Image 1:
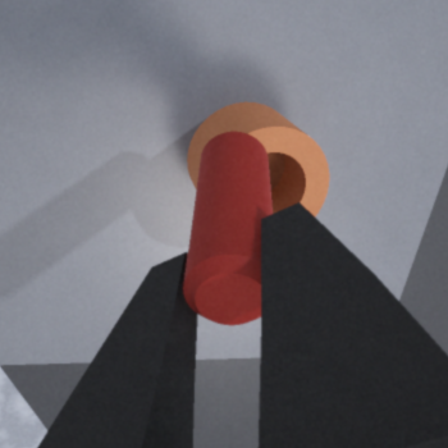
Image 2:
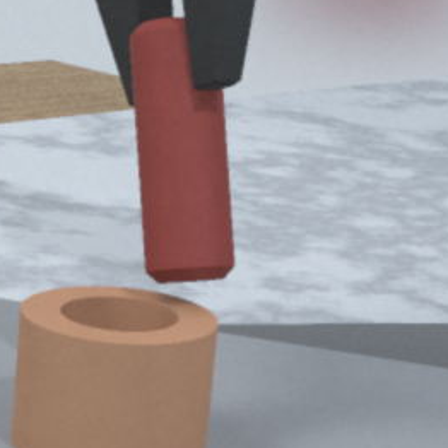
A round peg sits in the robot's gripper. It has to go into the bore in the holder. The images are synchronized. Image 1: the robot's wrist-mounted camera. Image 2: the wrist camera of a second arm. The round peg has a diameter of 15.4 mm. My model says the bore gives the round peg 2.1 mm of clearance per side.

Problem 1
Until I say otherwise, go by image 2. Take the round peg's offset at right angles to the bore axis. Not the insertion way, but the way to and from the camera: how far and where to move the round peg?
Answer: 10.2 mm closer to the camera

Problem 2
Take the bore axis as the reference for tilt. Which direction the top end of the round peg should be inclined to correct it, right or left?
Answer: It should be inclined to the right.

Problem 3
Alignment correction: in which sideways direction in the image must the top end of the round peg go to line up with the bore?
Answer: Right

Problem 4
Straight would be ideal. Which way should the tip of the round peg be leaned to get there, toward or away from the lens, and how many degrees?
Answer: Away from the lens, 17.3°

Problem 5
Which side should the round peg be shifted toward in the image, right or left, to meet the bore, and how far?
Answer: Left, 11.4 mm

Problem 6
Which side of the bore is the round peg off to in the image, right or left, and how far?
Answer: Right, 11.4 mm

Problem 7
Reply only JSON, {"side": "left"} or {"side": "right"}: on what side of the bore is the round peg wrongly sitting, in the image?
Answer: {"side": "right"}
